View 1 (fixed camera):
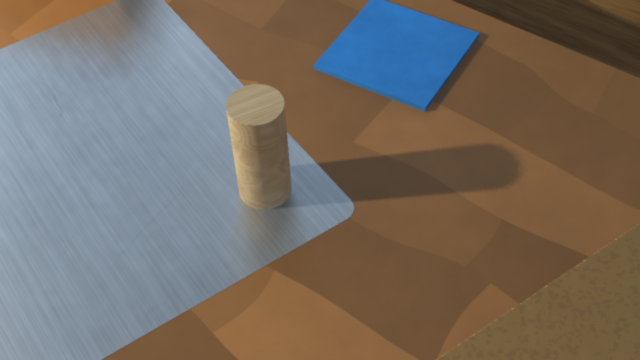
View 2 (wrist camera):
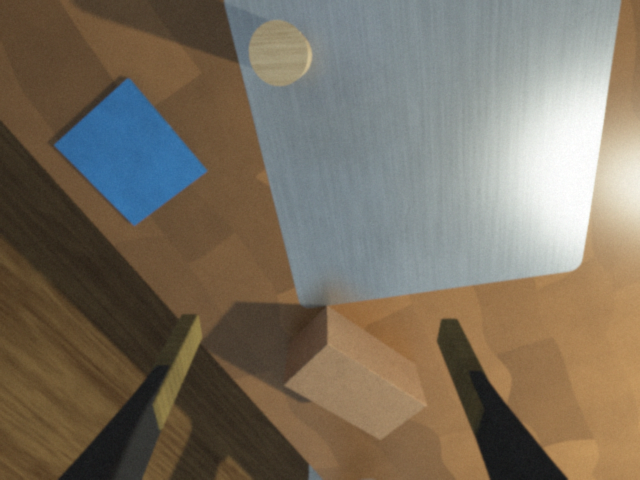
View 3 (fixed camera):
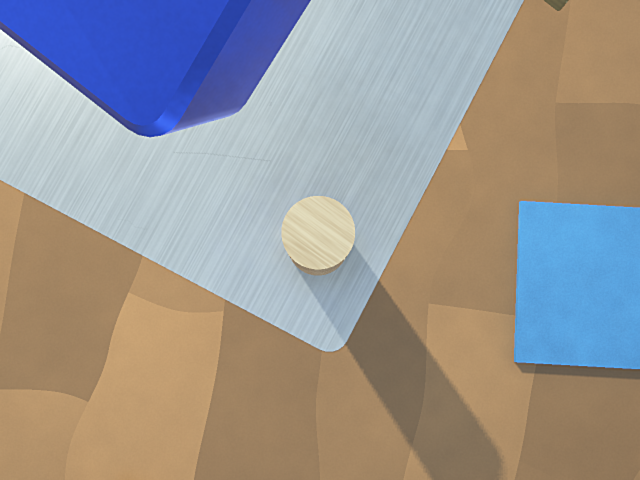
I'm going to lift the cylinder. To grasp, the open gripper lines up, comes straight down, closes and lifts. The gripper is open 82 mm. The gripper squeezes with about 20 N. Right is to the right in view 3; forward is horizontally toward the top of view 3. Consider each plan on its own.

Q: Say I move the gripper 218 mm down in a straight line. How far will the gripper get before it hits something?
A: About 208 mm

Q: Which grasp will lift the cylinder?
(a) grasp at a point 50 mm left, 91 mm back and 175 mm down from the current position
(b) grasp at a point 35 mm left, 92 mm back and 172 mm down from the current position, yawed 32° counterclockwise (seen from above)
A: (b)

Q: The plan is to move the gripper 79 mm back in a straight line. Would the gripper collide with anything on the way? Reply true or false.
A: false

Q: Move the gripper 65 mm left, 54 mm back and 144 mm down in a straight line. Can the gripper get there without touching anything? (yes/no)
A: no

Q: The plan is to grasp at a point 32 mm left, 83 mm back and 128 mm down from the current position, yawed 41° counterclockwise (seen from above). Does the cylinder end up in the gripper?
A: No

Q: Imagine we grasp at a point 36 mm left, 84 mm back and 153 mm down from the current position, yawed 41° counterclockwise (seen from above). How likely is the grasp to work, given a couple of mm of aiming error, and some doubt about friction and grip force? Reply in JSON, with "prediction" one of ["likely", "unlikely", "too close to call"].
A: {"prediction": "likely"}
